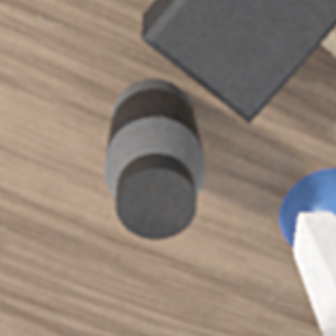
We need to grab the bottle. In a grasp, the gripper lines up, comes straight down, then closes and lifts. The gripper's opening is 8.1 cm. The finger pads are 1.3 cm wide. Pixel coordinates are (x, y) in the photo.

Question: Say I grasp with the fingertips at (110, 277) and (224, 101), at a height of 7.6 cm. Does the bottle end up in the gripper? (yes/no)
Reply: yes
